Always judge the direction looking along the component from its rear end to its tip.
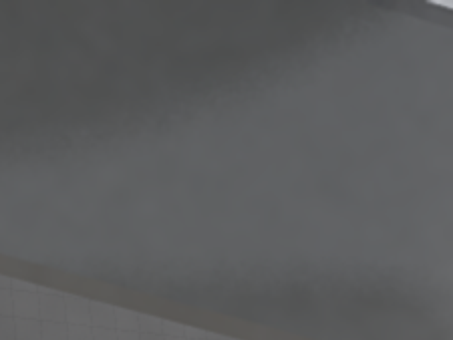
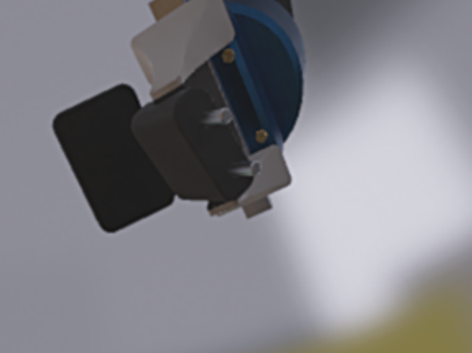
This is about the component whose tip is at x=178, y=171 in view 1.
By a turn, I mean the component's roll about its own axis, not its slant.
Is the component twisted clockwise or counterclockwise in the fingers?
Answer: Clockwise
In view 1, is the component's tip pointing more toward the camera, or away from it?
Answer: Away
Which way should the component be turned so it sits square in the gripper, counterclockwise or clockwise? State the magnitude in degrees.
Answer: 8° counterclockwise
